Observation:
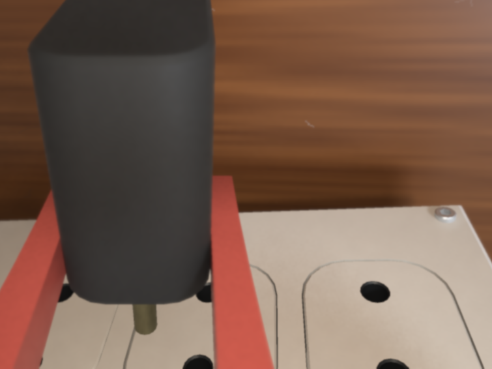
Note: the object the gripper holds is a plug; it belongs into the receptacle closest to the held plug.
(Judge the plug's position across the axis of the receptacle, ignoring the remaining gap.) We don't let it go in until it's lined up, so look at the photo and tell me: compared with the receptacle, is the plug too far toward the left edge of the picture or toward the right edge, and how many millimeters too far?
Toward the left edge, 9.0 mm

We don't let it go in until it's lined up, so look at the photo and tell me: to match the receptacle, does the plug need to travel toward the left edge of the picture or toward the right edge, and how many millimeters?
Toward the right edge, 9.0 mm

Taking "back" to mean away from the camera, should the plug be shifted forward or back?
forward

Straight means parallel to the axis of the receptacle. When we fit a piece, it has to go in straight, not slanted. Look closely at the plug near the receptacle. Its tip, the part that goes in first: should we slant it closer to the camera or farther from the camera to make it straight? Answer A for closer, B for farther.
A

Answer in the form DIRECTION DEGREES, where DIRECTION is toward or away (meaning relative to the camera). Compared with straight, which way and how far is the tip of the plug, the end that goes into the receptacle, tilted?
away 4

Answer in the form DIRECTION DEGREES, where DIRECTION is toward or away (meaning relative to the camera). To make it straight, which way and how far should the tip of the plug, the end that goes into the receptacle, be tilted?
toward 4

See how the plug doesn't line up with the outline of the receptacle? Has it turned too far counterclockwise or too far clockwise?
counterclockwise

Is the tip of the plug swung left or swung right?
It's swung left.

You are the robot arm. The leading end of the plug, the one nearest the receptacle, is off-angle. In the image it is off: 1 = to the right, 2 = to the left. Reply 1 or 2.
2

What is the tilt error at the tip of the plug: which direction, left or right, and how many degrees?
Left, 8°
